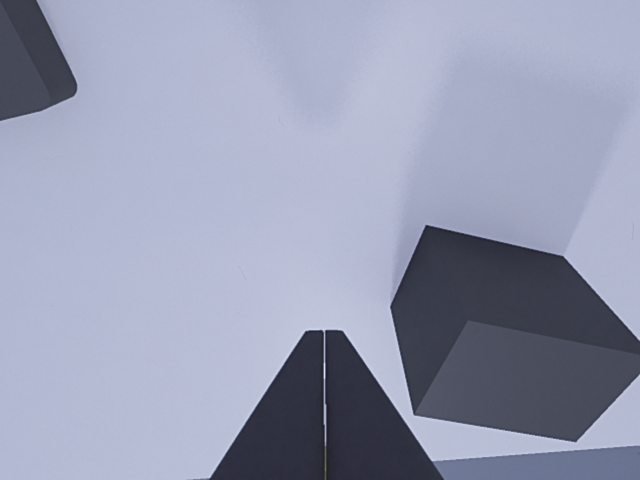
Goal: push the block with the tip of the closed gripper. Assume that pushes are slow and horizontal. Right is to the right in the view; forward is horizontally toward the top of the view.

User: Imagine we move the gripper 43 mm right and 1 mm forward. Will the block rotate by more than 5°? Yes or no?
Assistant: Yes

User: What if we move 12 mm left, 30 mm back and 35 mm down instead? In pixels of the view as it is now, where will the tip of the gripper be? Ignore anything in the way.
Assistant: [294, 326]

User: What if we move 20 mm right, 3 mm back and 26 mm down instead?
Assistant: [376, 288]

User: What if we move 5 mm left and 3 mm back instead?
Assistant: [308, 341]

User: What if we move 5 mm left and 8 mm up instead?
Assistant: [307, 352]

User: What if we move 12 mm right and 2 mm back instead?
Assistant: [361, 338]

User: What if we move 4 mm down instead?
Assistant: [323, 323]
